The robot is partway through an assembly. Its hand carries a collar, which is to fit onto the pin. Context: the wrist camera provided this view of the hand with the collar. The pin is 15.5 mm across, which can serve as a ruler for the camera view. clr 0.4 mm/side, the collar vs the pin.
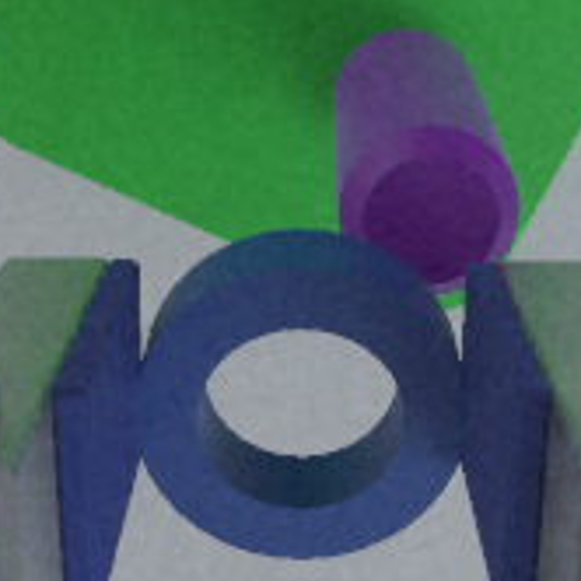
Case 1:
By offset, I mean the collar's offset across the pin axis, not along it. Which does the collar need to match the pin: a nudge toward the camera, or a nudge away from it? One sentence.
It needs a nudge toward the camera.
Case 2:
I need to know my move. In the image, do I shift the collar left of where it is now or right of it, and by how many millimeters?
Right of it, 11.8 mm
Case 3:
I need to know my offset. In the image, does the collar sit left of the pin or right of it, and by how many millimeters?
Left of it, 11.8 mm
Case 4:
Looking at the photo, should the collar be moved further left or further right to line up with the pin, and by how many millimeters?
Further right, 11.8 mm
